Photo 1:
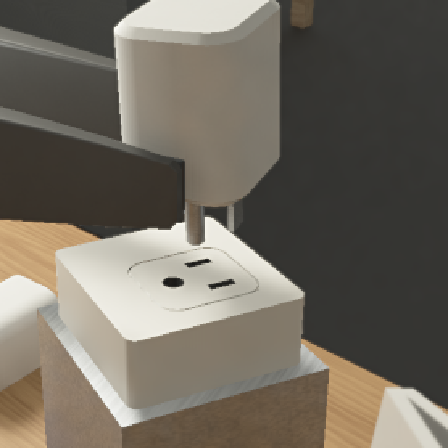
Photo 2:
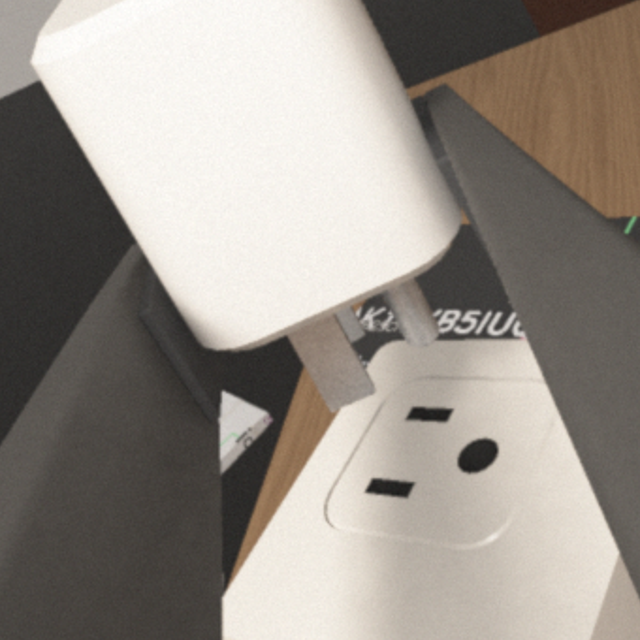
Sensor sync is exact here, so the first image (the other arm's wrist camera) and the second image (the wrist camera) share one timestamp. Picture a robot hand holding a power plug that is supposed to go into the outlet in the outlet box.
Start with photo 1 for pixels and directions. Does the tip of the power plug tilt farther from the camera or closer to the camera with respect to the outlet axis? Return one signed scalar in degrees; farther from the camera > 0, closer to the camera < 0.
2
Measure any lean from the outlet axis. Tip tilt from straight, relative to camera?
2° away from the camera.
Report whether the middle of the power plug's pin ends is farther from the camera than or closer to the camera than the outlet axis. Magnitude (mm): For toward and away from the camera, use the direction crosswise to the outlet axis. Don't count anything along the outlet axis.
Closer, 1.0 mm
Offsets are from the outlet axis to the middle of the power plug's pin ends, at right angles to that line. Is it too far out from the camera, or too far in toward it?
Too far in toward the camera, 1.0 mm.
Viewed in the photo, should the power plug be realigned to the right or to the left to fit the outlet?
Left
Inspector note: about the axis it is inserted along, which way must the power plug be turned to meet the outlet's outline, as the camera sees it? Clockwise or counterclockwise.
clockwise
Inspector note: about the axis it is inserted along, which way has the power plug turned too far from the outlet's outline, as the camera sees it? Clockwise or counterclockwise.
counterclockwise
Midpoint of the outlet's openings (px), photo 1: (192, 277)
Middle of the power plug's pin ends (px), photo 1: (205, 231)
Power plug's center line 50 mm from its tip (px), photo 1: (198, 51)
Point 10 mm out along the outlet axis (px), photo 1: (192, 244)
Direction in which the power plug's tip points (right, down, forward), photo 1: [0.11, 0.90, 0.43]
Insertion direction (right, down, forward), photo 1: [0.07, 0.91, 0.40]
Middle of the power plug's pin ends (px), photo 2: (384, 355)
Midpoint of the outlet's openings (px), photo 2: (440, 452)
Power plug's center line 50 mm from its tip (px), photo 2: (209, 32)
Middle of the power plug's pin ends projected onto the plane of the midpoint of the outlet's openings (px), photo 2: (434, 437)
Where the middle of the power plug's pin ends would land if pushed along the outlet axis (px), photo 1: (204, 279)
